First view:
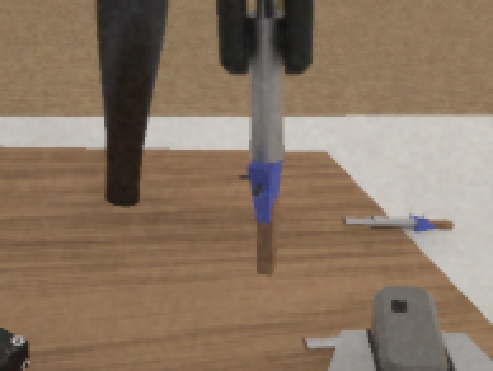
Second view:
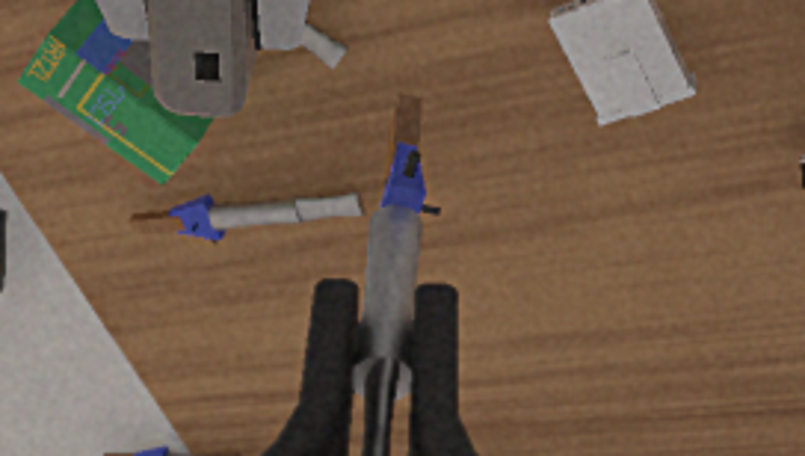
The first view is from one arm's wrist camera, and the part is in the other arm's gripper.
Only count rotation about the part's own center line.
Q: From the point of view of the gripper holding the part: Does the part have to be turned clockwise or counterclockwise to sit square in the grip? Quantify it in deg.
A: 13 deg counterclockwise
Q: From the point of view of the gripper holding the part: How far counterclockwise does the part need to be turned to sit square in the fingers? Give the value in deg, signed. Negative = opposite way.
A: +13
